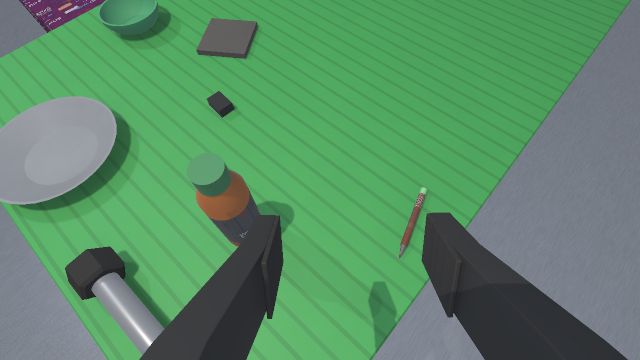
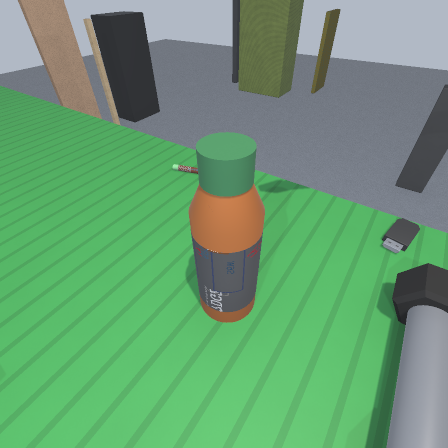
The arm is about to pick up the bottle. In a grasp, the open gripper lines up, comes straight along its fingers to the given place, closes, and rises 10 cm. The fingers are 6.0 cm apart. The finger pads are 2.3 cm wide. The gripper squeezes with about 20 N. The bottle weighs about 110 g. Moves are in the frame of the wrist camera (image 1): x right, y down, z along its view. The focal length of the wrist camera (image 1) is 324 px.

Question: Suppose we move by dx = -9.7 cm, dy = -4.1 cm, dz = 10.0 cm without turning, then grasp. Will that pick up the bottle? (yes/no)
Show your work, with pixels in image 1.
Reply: Open fingertips: (166, 158) and (247, 157)
Their height above the table: 13.2 cm
Way in: clear.
The fingers overlap it by 0.5 cm from their tips.
Width at the pads: 2.7 cm
Once gripped, the pads press on it head-on.
Weight: about 110 g
Center of mass: (231, 207)
The pads can hold that.
Answer: yes

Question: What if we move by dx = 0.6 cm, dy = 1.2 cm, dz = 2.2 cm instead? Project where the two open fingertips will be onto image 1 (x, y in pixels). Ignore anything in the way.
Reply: (298, 255) and (420, 253)

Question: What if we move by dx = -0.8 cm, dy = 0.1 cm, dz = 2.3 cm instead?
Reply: (271, 233) and (393, 232)
